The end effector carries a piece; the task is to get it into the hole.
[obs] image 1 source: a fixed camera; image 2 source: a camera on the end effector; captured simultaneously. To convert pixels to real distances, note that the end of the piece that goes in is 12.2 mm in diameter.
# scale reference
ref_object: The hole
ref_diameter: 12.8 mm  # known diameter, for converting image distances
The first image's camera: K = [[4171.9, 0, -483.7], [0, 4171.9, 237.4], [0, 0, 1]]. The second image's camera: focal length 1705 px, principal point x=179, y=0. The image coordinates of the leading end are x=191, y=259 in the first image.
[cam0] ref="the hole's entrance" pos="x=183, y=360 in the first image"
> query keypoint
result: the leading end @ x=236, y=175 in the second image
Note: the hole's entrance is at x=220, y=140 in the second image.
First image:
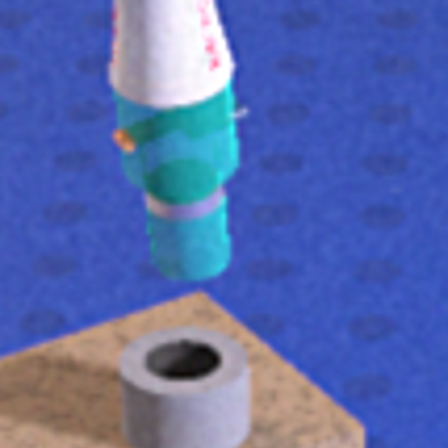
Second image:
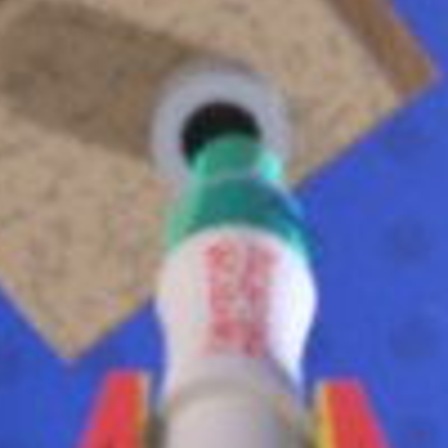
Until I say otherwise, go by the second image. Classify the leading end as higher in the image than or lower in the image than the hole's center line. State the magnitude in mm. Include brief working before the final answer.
Leading end at x=236, y=175, hole at x=220, y=140
Gap along the axis ≈ 19.4 mm
Pushed straight in, it lands at x=233, y=140
Its miss has a component of 0.2 px toward the top of the picture
Scale that way ≈ 6.41 px/mm
Offset = 0.2 / 6.41 = 0.0 mm
=> 0.0 mm
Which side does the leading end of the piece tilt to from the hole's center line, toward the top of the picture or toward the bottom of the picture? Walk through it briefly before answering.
Leading end at x=236, y=175
50 mm back along its center line: x=233, y=349
If it were straight, that would be at x=249, y=296
The difference has a component of 54.5 px toward the bottom of the picture
At about 8.52 px/mm, that's 54.5 / 8.52 = 6.4 mm
Its back end leans asin(6.4 / 50) = 7° that way, so its leading end points toward the top of the picture
=> up
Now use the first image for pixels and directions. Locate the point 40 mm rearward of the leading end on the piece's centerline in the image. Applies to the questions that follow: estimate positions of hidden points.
x=169, y=56
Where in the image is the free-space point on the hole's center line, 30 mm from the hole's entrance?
x=176, y=201
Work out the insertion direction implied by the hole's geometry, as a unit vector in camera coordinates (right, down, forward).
[0.11, 0.86, 0.50]
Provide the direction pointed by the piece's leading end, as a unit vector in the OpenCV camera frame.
[0.18, 0.79, 0.59]
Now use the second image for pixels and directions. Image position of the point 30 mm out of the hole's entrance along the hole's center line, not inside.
x=224, y=196
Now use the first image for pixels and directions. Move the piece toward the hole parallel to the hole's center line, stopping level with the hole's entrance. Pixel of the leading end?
x=194, y=361
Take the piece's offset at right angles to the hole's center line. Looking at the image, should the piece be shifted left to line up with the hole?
Yes
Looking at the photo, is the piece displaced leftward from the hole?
No
